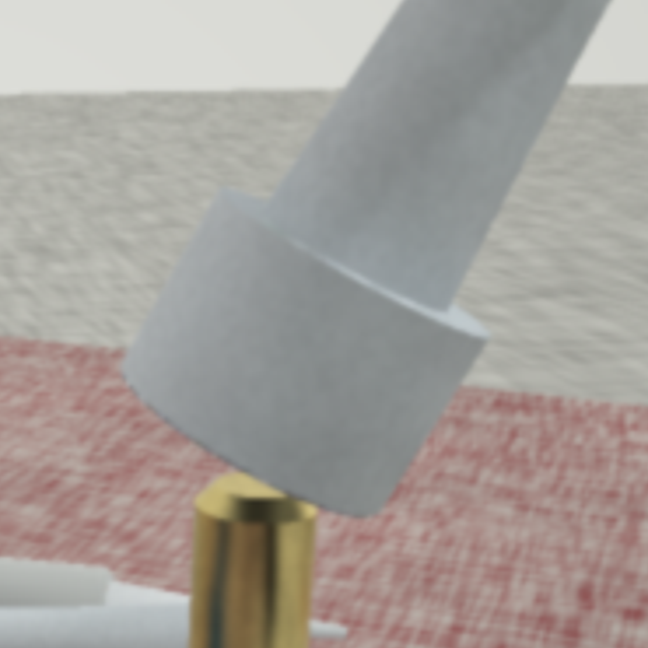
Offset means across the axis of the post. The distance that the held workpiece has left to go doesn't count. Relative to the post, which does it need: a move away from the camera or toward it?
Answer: away

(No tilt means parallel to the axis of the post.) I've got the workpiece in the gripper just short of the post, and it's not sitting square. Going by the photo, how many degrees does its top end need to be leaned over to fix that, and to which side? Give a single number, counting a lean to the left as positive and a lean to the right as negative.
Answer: 27°

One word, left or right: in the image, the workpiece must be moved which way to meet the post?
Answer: right

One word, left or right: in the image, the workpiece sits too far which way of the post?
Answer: left

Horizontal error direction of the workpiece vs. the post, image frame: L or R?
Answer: L
